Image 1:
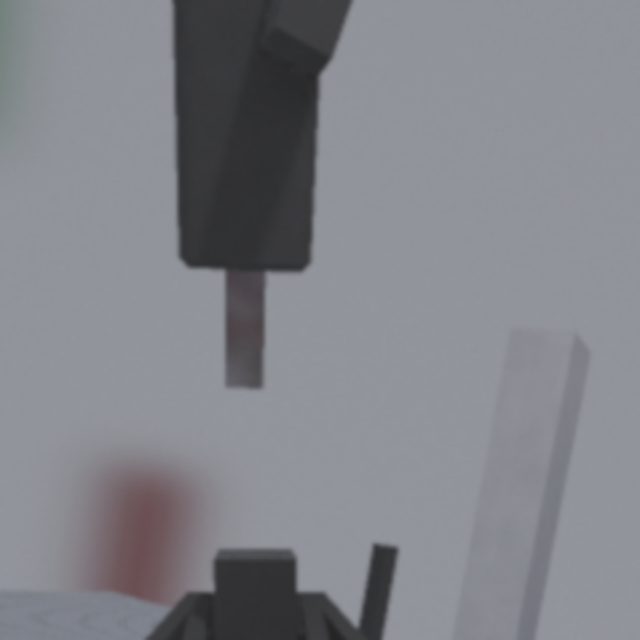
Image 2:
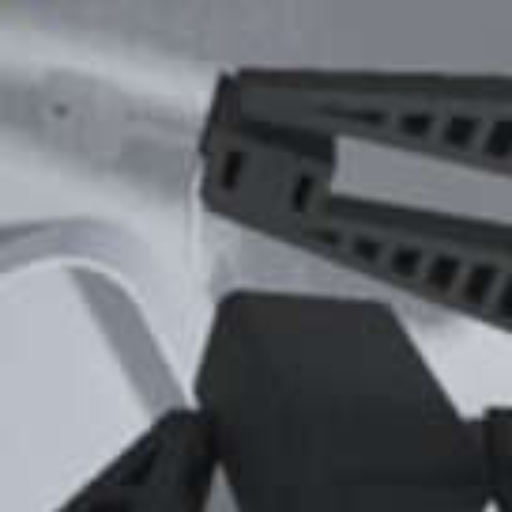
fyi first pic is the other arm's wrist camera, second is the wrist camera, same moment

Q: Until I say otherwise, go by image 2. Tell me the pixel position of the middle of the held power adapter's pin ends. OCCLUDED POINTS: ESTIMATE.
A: [255, 276]
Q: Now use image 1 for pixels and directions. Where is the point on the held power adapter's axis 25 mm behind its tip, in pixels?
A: [245, 216]
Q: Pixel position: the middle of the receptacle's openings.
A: [255, 553]
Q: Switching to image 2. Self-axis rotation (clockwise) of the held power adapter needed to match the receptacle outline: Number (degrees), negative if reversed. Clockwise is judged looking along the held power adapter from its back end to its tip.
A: +1
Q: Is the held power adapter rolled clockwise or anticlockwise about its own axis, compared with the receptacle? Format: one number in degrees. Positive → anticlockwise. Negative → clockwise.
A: +1
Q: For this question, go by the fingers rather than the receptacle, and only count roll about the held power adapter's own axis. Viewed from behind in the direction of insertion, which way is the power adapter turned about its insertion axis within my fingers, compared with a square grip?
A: Clockwise
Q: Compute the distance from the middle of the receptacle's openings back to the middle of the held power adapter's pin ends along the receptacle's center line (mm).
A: 29.3
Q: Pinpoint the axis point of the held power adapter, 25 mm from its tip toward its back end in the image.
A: [306, 376]
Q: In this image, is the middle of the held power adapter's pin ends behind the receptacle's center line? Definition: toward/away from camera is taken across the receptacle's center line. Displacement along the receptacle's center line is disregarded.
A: yes
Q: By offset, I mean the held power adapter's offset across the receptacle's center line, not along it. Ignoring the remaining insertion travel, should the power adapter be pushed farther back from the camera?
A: No.
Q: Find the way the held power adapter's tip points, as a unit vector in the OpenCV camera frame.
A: [-0.39, -0.62, 0.68]
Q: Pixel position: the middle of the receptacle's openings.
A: [266, 183]
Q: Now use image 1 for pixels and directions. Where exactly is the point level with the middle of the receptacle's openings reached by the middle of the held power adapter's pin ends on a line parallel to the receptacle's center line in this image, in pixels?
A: [245, 553]
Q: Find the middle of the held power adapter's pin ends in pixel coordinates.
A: [244, 380]
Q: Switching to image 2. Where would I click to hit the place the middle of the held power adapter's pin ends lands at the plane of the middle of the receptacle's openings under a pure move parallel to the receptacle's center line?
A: [262, 191]
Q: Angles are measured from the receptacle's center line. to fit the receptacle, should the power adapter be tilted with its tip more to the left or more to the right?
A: right
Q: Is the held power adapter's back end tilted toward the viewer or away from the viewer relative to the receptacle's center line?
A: away
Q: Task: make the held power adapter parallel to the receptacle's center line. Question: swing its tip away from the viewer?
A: yes
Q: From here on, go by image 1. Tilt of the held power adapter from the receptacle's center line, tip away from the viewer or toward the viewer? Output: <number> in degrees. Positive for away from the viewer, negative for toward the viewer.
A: +19
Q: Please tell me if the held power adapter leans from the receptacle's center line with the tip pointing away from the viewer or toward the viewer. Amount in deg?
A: 19° away
